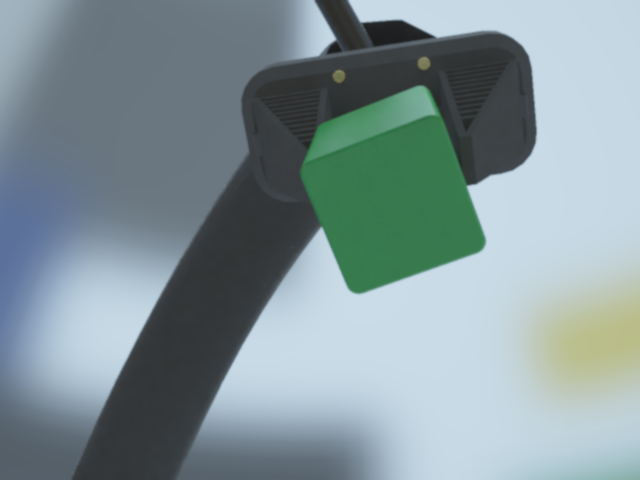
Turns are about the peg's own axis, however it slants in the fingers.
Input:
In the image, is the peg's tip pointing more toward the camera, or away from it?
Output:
toward
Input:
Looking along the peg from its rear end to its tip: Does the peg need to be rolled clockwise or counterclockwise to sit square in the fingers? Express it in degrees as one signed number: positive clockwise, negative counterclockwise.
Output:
-13
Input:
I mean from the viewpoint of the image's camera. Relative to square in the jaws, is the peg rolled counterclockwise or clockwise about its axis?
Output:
counterclockwise
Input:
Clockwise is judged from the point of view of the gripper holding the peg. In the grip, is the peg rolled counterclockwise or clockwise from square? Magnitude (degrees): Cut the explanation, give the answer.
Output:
13° clockwise
